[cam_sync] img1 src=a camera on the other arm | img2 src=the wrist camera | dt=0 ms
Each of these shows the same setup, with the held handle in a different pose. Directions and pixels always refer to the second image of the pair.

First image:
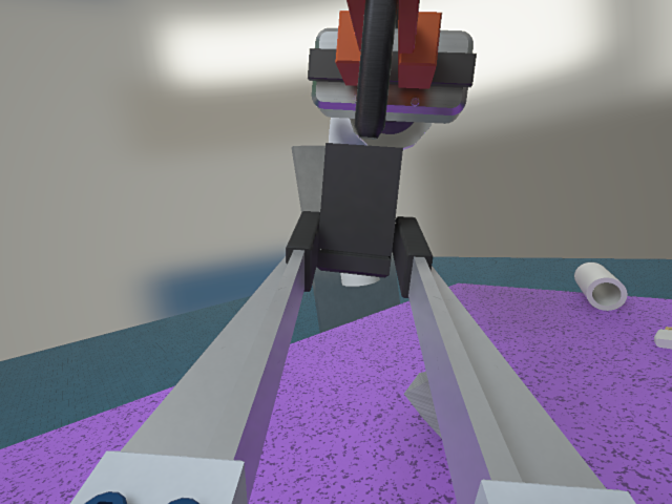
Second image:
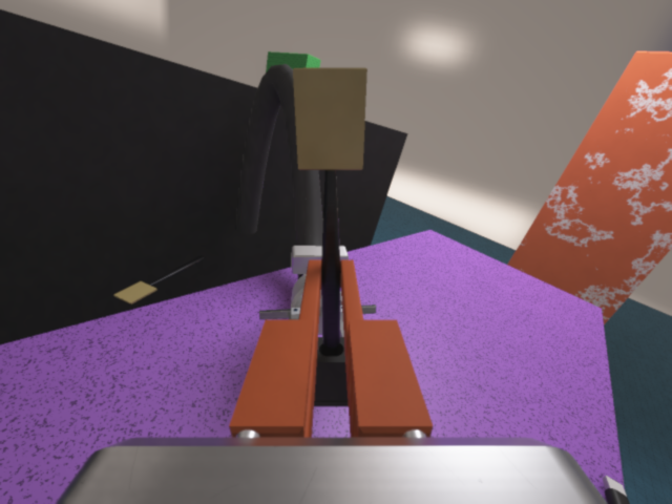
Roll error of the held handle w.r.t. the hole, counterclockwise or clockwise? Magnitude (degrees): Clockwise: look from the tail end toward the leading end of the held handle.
0°
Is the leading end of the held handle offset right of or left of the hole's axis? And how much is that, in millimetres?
0.1 mm left
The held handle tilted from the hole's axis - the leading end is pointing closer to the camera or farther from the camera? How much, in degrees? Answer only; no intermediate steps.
0°
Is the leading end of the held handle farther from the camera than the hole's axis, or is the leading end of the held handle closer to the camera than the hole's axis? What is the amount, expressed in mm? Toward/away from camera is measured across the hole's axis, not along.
2.1 mm closer
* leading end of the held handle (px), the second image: (331, 346)
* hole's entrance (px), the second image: (331, 348)
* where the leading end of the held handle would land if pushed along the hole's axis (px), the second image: (331, 351)
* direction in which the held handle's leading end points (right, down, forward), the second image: [0.00, 0.91, 0.42]

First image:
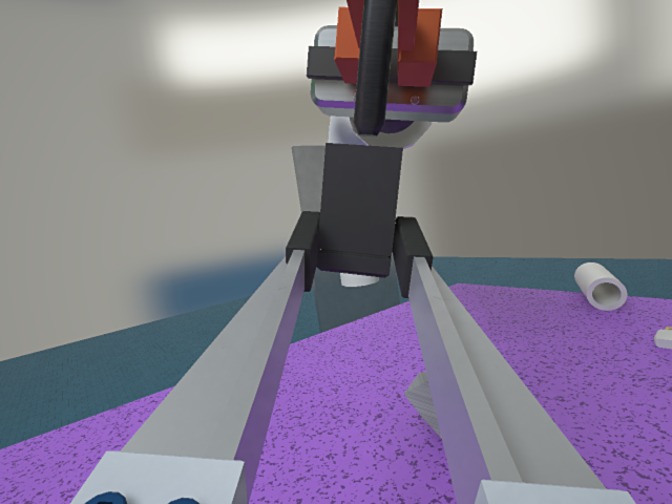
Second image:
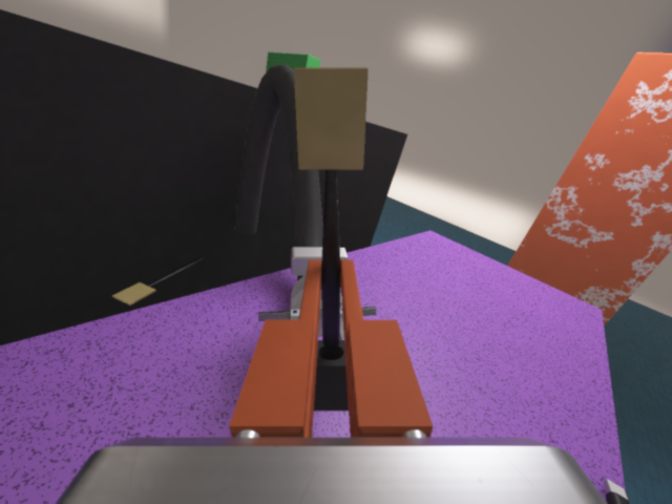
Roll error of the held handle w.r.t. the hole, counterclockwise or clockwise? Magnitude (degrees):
0°
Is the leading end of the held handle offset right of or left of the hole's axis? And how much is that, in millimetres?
0.0 mm
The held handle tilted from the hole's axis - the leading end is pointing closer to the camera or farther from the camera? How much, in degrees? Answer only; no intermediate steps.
0°
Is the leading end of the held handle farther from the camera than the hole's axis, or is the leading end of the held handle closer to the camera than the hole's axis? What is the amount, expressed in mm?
0.0 mm
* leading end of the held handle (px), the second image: (331, 346)
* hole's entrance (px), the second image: (331, 352)
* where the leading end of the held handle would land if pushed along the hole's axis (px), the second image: (331, 352)
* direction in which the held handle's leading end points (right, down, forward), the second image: [0.00, 0.91, 0.42]

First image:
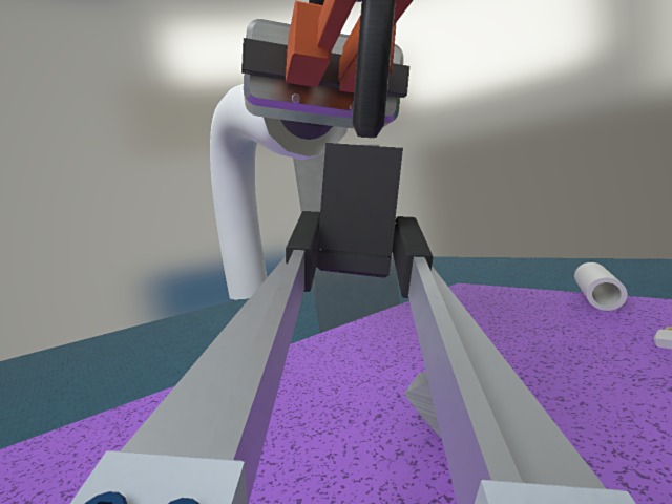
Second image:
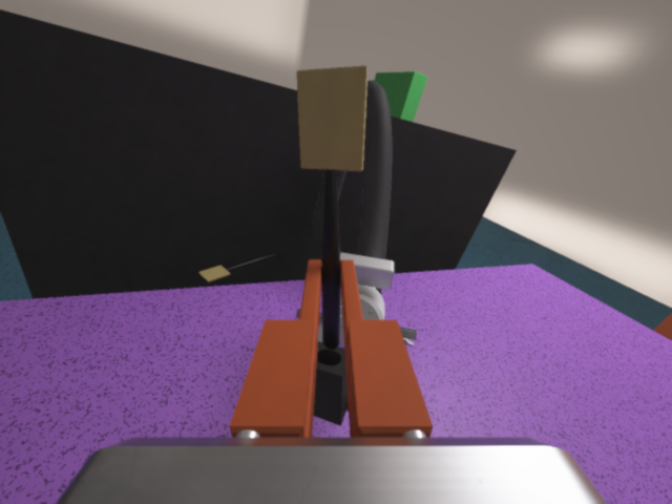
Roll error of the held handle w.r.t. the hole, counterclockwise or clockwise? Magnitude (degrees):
1° counterclockwise
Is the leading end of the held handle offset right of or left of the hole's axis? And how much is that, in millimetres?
1.7 mm right
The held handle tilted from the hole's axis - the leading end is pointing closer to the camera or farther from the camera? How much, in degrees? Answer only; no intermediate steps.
3° farther
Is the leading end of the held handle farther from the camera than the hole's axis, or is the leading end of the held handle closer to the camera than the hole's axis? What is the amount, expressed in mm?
5.2 mm farther
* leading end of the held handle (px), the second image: (331, 346)
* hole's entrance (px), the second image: (328, 357)
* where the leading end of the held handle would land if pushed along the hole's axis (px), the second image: (331, 351)
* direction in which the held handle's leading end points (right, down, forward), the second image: [0.00, 0.91, 0.42]

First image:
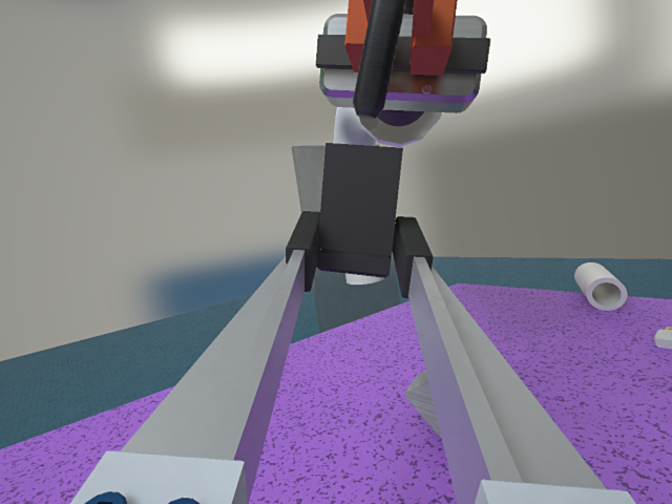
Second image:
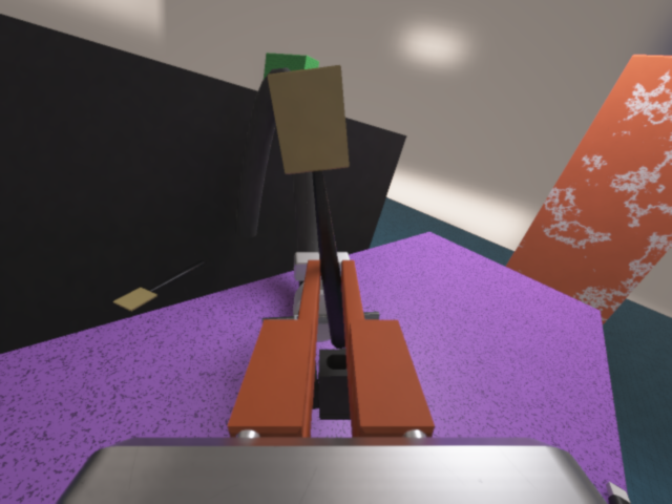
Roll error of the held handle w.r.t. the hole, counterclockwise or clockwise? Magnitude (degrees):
0°
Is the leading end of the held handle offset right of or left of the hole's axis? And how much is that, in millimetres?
0.8 mm right
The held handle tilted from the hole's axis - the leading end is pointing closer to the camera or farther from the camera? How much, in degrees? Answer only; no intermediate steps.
1° farther
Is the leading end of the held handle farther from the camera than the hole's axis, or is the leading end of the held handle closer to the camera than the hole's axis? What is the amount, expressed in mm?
3.1 mm farther
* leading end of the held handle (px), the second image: (340, 346)
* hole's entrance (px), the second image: (338, 361)
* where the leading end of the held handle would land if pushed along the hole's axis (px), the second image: (339, 357)
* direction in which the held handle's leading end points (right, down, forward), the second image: [0.11, 0.90, 0.42]

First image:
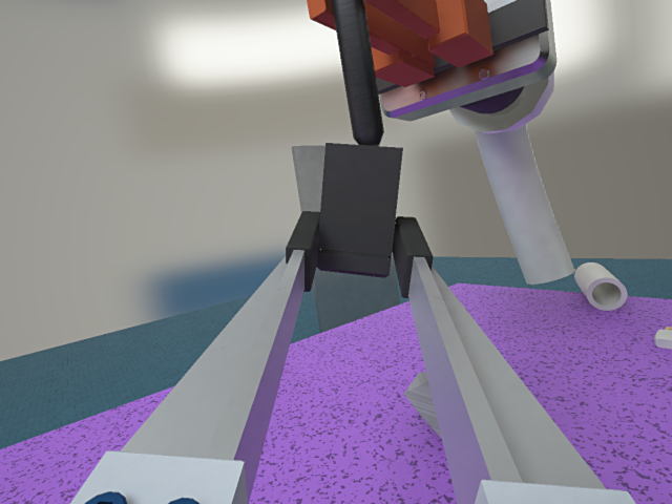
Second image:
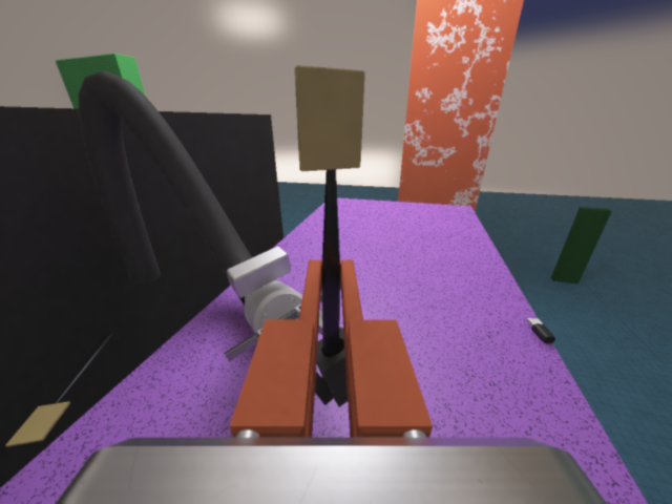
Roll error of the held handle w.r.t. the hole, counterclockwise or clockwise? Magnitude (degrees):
6° clockwise
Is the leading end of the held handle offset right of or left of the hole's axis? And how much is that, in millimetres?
1.4 mm left
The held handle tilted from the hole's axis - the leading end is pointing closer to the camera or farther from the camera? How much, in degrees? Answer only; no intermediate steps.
3° closer
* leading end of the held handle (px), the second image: (331, 346)
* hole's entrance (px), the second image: (333, 347)
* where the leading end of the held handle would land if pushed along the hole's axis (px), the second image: (331, 347)
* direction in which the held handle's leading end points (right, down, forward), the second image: [0.00, 0.91, 0.42]

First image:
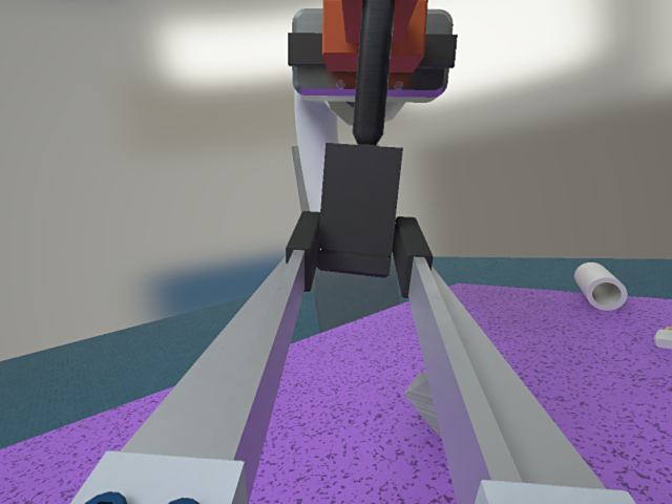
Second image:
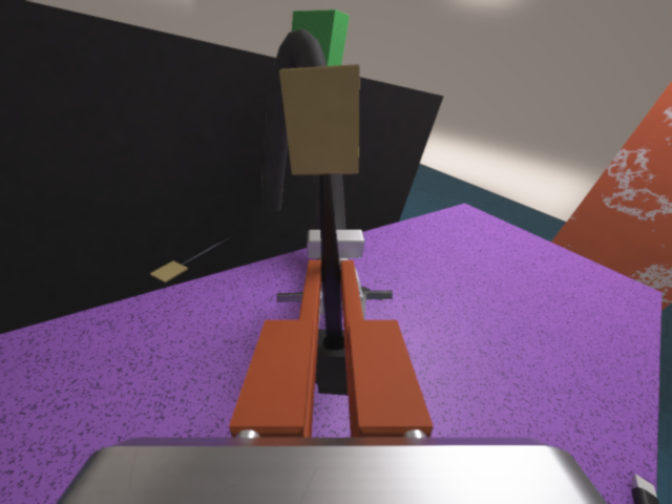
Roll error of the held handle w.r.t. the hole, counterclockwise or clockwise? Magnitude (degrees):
0°
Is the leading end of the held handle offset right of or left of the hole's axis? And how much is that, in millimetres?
0.0 mm
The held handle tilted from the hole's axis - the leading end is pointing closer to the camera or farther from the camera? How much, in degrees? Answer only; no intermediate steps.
0°
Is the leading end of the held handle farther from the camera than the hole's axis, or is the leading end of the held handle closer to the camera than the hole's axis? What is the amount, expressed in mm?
0.3 mm farther
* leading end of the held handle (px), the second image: (334, 340)
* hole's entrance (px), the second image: (334, 342)
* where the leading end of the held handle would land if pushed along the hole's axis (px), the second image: (334, 341)
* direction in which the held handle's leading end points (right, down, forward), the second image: [0.05, 0.86, 0.51]
